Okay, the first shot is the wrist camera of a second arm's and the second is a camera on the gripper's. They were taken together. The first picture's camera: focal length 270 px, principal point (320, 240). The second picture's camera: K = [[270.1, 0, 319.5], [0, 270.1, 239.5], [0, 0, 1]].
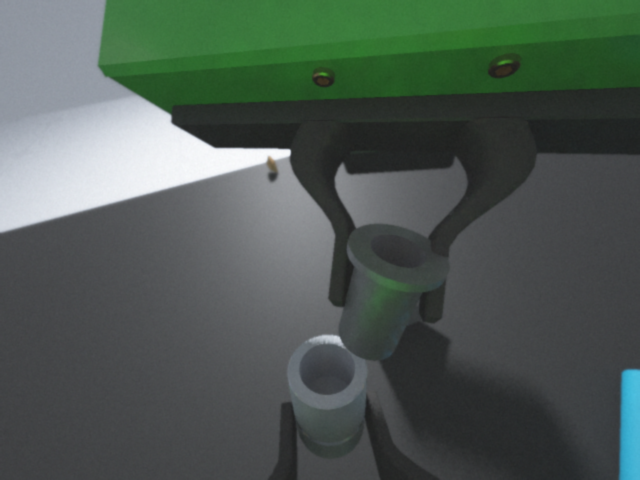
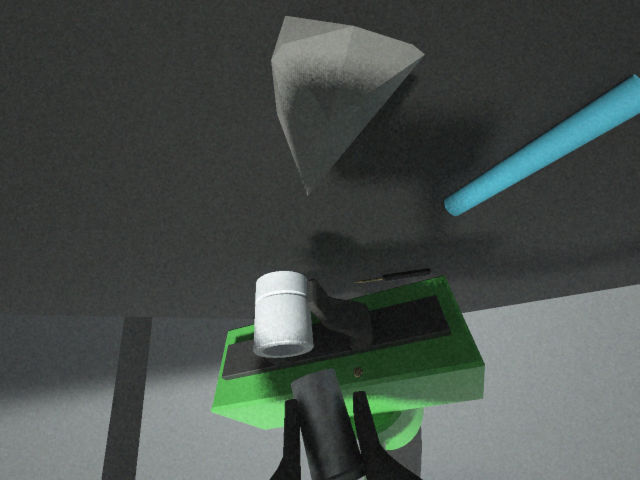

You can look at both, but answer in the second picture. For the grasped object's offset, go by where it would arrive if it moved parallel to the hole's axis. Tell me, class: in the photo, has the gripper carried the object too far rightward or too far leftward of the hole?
It has carried it too far rightward.

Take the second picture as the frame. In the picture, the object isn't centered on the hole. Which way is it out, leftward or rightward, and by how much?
Rightward, 10.5 mm

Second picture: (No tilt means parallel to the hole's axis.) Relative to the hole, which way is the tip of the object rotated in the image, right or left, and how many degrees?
Left, 11 degrees

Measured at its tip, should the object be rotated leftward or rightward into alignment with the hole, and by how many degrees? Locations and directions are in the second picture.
Rightward, 11°

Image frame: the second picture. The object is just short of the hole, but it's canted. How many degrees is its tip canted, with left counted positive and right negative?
+11°

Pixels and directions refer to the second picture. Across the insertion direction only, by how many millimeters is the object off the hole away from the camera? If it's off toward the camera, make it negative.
-5.8 mm

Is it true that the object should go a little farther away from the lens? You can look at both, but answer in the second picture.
Yes
